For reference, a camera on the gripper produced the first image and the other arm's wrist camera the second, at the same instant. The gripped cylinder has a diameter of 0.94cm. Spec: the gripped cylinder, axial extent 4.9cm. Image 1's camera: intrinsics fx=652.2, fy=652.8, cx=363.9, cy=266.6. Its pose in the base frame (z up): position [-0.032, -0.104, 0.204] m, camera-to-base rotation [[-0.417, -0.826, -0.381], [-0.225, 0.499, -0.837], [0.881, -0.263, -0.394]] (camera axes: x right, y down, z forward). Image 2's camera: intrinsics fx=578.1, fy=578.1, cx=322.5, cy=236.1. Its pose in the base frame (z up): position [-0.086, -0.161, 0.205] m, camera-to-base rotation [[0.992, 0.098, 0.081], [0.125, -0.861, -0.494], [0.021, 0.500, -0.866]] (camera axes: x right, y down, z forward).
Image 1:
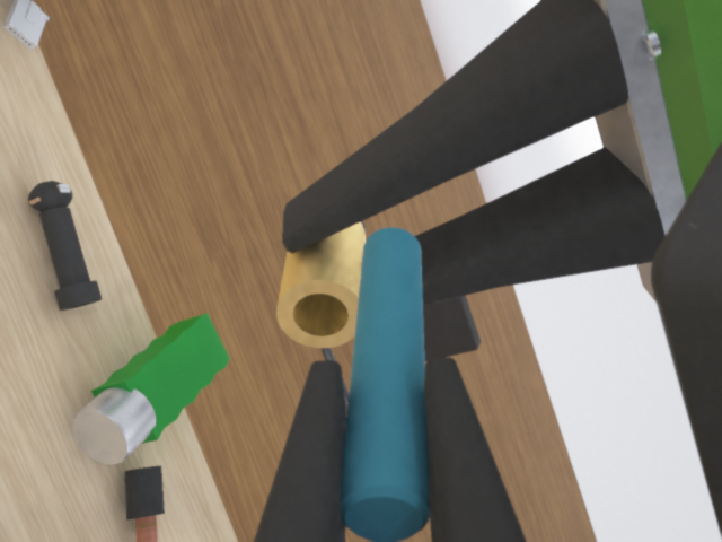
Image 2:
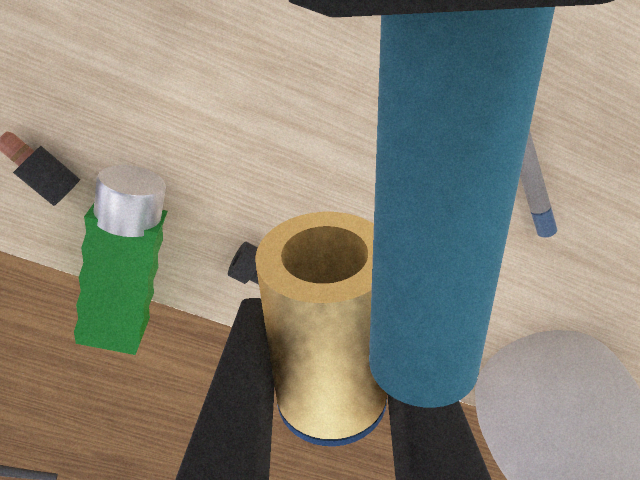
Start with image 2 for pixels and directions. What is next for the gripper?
Tilt the gripped cylinder's rear end 3° toward the camera, pivoting on its tip. Shift the gripped cylinder 9.8 mm left and 17.0 mm away from the camera. Then slide it straight in.
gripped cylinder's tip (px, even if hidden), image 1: (392, 249)
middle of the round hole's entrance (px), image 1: (320, 315)
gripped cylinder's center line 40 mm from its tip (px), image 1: (385, 448)
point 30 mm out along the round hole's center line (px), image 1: (307, 452)
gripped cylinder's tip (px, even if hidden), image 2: (422, 367)
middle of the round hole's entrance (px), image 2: (324, 253)
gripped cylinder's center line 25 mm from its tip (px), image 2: (454, 100)
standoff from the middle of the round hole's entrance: 1.6 mm
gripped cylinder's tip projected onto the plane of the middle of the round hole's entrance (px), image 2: (421, 379)
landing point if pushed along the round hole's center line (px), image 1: (391, 244)
